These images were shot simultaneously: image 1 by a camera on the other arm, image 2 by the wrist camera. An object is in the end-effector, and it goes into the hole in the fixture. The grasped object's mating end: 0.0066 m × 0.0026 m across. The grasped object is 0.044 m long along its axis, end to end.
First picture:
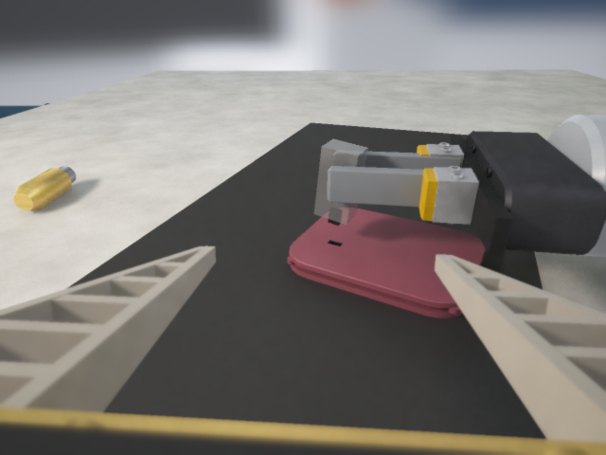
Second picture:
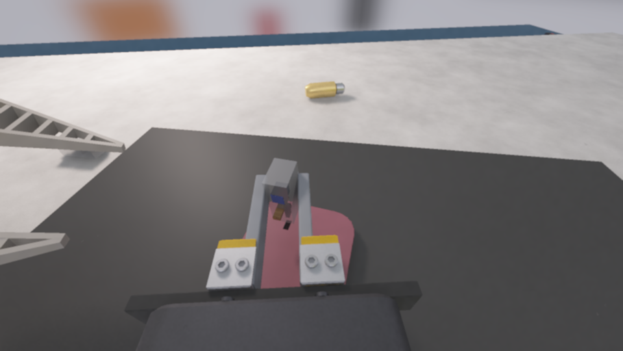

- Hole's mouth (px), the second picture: (287, 224)
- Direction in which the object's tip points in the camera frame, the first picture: [-0.08, 0.84, 0.53]
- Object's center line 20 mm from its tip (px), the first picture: (338, 190)
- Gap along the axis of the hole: 11.3 mm
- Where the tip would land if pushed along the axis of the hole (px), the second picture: (290, 223)
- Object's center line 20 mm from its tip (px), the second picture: (285, 197)
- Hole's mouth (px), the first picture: (335, 243)
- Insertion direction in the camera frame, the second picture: [0.01, 0.72, 0.69]
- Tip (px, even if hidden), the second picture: (289, 213)
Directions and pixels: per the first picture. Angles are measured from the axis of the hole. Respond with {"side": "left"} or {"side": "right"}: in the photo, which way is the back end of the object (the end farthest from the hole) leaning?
{"side": "right"}
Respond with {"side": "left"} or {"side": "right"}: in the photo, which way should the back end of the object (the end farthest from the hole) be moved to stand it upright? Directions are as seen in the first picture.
{"side": "left"}
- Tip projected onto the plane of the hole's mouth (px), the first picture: (333, 241)
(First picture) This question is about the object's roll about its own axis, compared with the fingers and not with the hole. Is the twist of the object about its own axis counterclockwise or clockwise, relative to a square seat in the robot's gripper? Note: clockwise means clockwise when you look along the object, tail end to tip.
Clockwise
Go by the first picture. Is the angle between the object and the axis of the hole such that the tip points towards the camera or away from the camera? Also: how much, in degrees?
3° away
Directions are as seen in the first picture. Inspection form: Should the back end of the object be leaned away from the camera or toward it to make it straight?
The back end should be leaned 3° away from the camera.
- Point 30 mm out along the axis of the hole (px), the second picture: (283, 197)
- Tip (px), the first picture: (334, 223)
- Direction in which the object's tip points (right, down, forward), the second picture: [0.05, 0.64, 0.77]
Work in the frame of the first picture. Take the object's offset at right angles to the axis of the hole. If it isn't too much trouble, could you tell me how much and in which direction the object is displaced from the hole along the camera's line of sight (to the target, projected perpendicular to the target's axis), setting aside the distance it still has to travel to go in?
2.2 mm away from the camera
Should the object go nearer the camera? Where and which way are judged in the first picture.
Yes
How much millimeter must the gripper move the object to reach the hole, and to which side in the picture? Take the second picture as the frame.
2.2 mm to the left
